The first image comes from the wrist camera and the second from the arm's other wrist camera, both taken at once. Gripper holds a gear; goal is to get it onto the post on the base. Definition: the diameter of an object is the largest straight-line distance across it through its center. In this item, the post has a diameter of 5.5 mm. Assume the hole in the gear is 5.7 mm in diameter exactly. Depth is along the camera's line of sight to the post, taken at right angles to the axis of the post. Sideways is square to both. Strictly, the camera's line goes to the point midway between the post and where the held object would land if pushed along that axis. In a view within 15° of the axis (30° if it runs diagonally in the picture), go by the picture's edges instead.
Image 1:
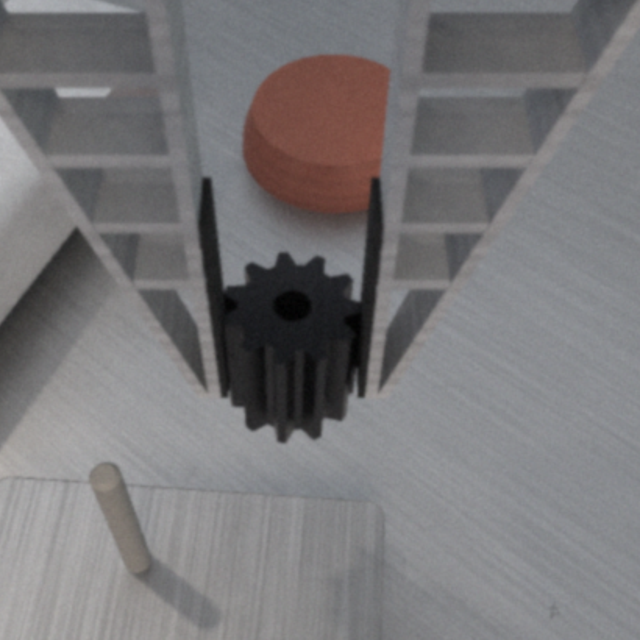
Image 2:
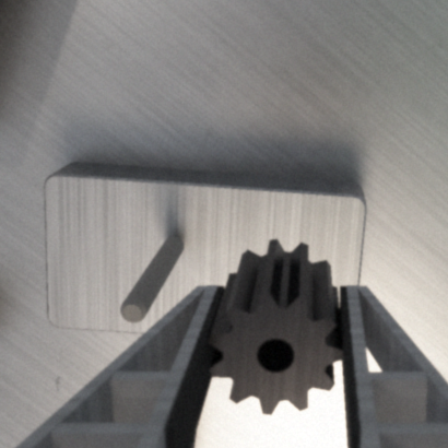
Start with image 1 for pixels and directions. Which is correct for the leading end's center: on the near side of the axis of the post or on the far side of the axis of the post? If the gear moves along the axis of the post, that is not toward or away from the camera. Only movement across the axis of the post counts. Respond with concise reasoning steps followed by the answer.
Image 1: leading end at (291, 388), post at (104, 474)
Image 2: leading end at (282, 291), post at (132, 312)
Let g be the gap along the axis, d the offset away from image 1's camera, and s the offset to the right in image 1
s ≈ 33.1 mm
In image 1 it looks 1.4 mm out along the axis: 0.49 g + 0.85 d - 0.19 s = 1.4
In image 2 it looks -16.2 mm out along the axis: 0.51 g - 0.6 d - 0.62 s = -16.2
Solving: g = 11.4 mm, d = 2.5 mm
Answer: Far side
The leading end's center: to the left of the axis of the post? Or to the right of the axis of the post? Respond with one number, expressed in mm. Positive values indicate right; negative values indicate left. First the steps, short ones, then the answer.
Leading end at (291, 388), post at (104, 474)
Gap along the axis ≈ 11.2 mm
Pushed straight on, it lands at (291, 422)
Its miss has a component of 193.9 px right
Scale that way ≈ 5.86 px/mm
Offset = 193.9 / 5.86 = 33.1 mm
Answer: 33.1
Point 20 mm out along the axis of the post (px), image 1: (80, 413)
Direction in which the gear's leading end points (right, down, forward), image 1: [-0.01, 0.57, 0.82]
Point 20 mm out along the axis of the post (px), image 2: (99, 365)
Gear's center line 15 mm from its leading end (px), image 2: (278, 330)
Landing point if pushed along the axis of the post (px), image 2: (285, 267)
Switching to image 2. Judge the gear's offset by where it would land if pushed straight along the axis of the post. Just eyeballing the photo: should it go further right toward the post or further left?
It should go further left.
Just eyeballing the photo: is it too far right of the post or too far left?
It's too far right.
